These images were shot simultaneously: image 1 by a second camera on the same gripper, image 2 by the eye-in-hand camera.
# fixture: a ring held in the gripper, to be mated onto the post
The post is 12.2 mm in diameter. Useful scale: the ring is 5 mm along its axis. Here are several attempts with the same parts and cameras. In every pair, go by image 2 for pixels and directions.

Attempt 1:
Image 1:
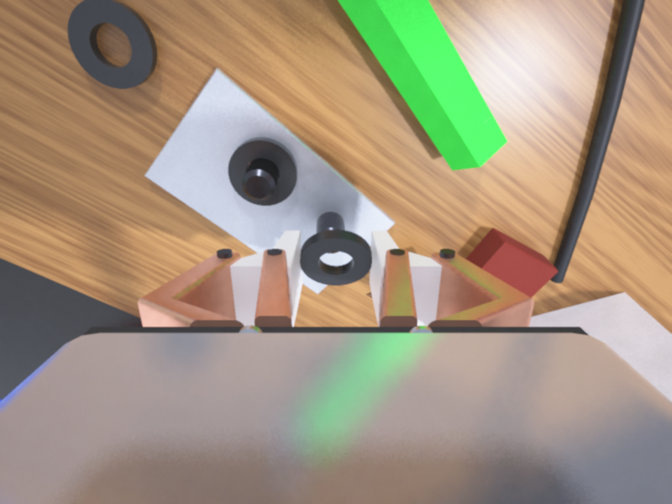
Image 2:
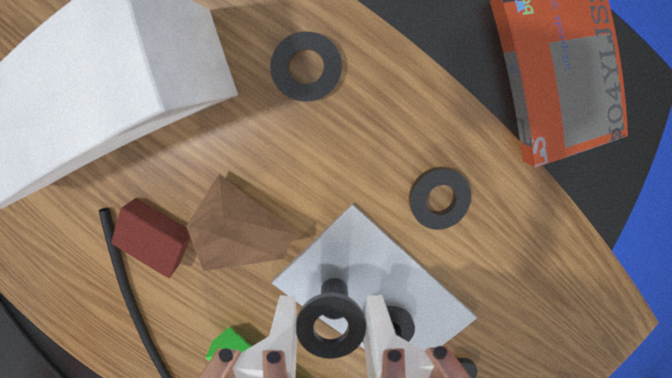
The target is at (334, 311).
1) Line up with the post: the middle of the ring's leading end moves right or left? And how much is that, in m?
right, 0.0016 m
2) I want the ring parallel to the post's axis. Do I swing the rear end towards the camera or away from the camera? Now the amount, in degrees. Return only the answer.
away, 16°
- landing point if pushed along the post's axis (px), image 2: (330, 310)

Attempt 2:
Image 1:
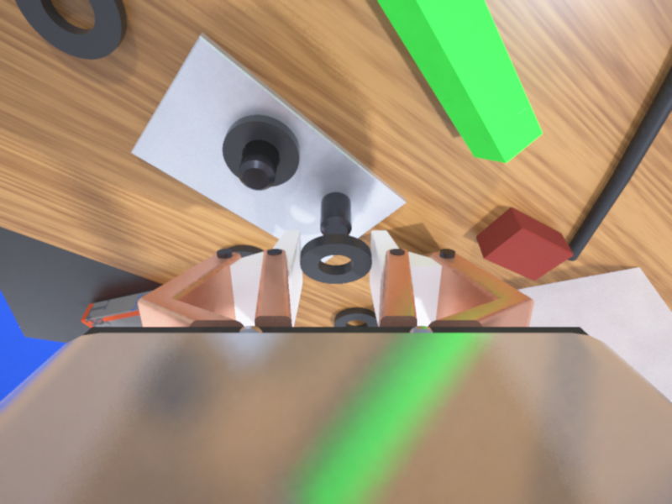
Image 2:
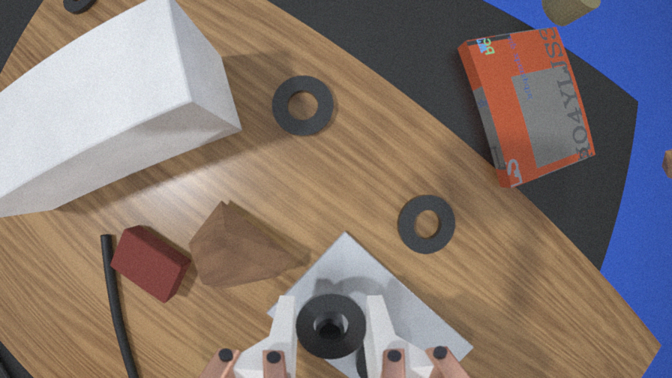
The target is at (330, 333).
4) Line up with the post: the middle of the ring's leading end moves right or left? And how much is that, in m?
left, 0.0006 m
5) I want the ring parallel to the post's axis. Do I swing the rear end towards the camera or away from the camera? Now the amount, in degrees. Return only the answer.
away, 7°
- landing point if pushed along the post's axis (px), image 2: (330, 318)

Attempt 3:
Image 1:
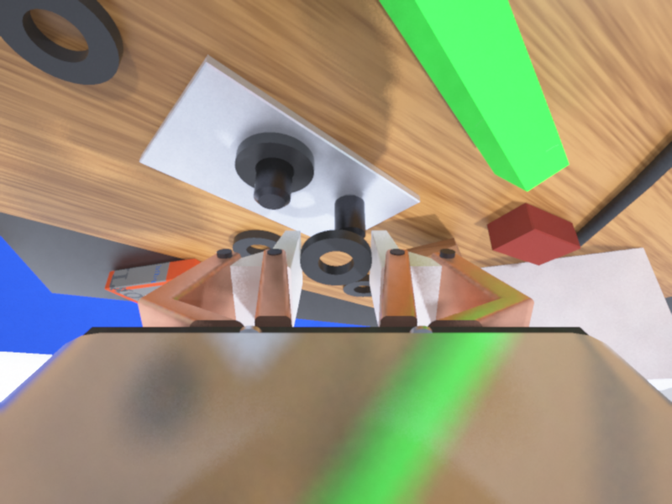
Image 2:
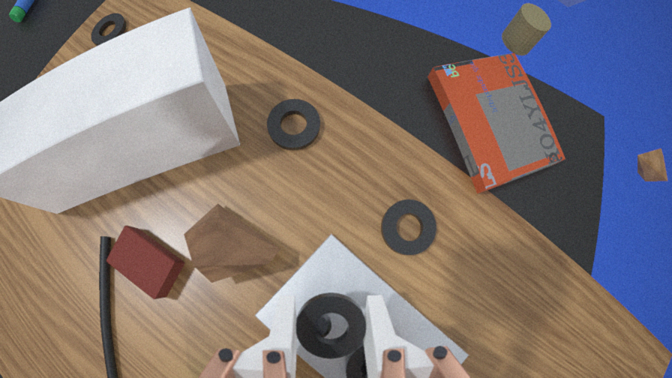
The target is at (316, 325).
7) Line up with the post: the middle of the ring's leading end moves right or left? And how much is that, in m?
left, 0.0054 m
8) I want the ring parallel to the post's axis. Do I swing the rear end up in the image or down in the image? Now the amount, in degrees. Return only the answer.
up, 15°
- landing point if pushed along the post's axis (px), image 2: (330, 321)

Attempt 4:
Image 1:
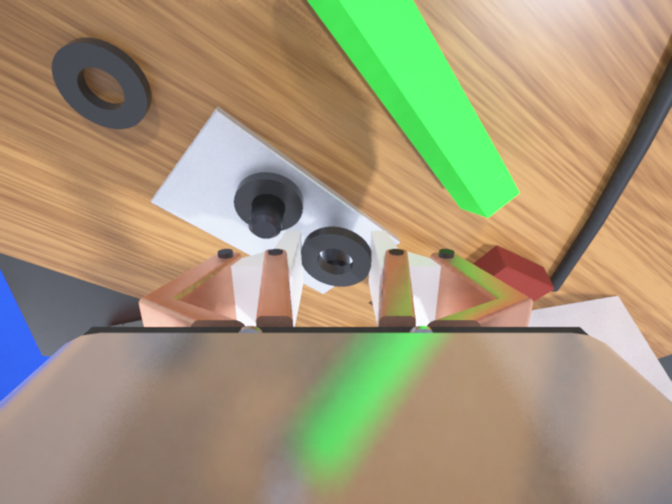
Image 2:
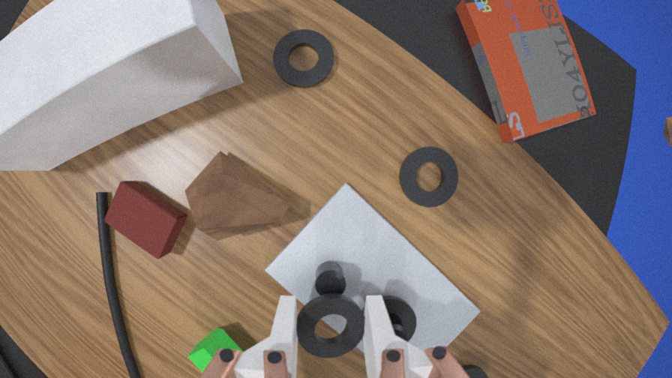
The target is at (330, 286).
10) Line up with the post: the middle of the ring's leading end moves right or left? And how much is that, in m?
right, 0.0018 m
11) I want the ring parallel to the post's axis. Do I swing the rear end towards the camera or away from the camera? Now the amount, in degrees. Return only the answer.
towards, 6°
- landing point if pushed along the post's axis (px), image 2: (329, 320)

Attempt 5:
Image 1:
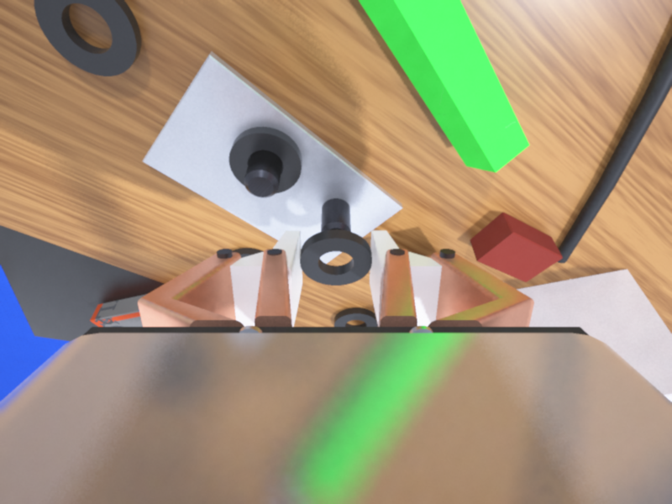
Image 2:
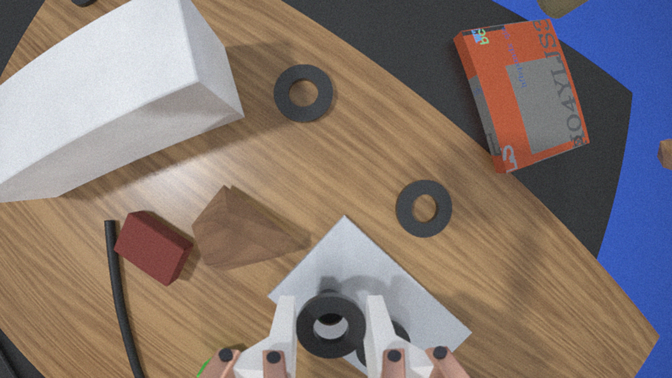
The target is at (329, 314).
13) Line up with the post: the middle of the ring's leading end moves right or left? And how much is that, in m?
0.0000 m
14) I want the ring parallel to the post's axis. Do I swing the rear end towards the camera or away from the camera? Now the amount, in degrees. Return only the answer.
0°
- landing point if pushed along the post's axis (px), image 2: (329, 314)
